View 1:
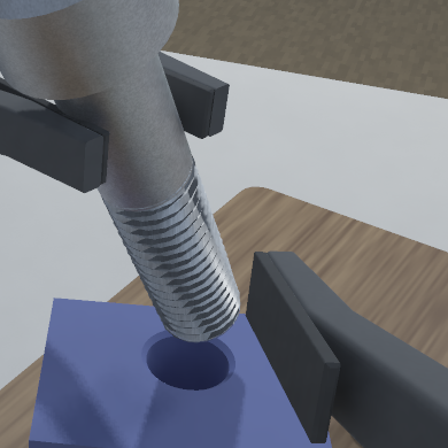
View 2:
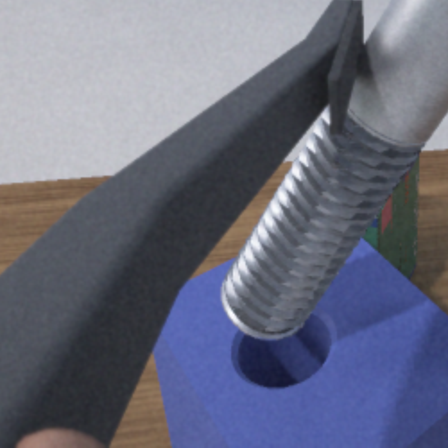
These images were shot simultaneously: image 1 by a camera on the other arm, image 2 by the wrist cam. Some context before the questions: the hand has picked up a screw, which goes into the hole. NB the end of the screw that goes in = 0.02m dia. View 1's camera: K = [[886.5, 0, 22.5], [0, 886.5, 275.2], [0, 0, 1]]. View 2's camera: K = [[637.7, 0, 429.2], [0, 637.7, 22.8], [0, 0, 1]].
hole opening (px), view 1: [188, 358]
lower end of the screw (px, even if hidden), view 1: [200, 308]
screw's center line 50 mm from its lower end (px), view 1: [149, 184]
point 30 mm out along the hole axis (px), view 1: [203, 259]
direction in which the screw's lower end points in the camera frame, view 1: [0.36, 0.52, 0.77]
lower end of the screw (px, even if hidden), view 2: [263, 300]
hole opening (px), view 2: [284, 342]
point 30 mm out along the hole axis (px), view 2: [275, 235]
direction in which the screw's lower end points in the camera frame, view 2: [-0.50, 0.80, 0.33]
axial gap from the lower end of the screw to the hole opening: 13.2 mm
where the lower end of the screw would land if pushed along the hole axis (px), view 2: [267, 345]
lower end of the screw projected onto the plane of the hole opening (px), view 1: [194, 350]
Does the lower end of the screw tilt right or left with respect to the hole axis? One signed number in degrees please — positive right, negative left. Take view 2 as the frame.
-27
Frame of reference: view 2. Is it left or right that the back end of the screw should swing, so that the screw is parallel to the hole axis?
left
